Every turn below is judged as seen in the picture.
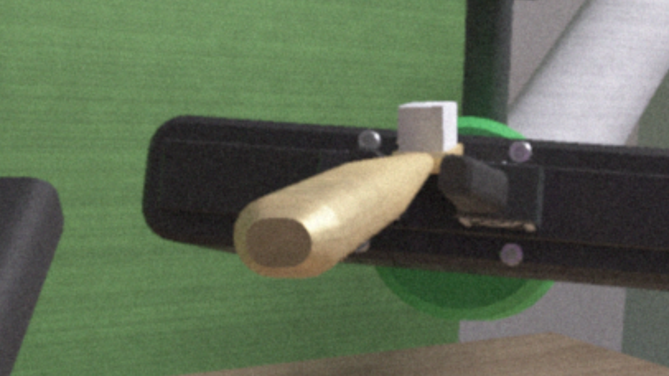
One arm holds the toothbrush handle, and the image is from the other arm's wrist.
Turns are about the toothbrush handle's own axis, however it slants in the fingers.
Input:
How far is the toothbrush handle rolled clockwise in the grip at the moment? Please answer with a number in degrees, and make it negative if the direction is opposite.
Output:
-5
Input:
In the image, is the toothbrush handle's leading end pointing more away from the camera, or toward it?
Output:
Toward
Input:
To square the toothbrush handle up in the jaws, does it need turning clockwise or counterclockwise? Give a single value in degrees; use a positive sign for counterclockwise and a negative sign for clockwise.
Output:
-5
